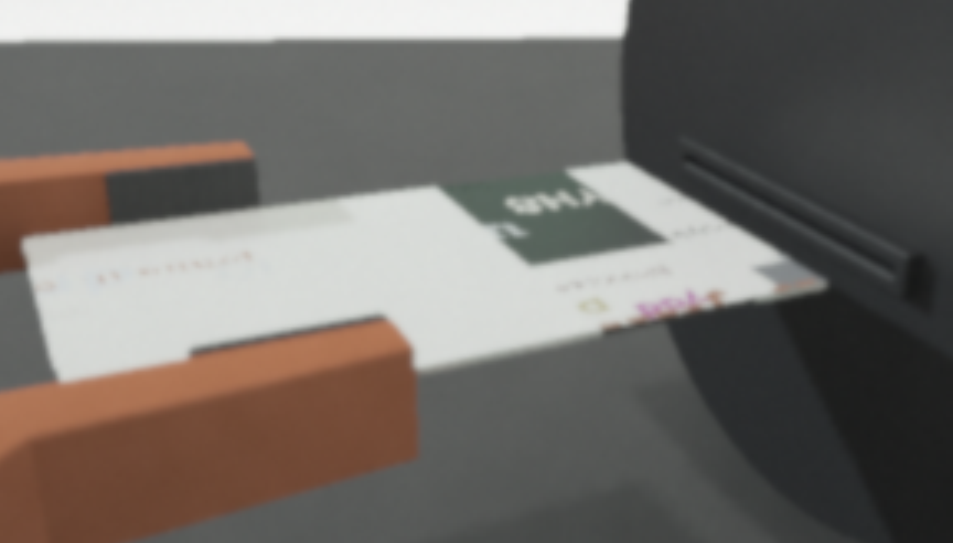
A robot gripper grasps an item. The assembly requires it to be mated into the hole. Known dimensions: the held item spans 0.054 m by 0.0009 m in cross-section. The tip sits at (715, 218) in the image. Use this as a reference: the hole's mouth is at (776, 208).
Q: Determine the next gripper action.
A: It's lined up and straight, so guide it straight in.

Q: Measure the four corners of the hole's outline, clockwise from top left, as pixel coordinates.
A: (687, 156), (888, 265), (886, 274), (687, 164)

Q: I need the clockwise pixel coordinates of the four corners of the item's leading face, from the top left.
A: (631, 165), (820, 277), (820, 283), (631, 171)

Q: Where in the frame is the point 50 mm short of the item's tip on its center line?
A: (378, 272)

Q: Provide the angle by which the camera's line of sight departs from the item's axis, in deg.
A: 58.2°

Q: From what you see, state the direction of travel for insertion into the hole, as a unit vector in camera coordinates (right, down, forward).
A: [0.83, -0.15, 0.54]

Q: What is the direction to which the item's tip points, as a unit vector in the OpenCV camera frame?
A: [0.82, -0.15, 0.55]

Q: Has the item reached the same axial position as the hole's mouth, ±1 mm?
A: no

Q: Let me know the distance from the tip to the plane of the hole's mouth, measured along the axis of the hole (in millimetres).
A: 11 mm

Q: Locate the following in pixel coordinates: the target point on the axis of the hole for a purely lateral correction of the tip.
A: (715, 218)

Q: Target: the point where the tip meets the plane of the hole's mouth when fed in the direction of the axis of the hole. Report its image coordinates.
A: (775, 208)
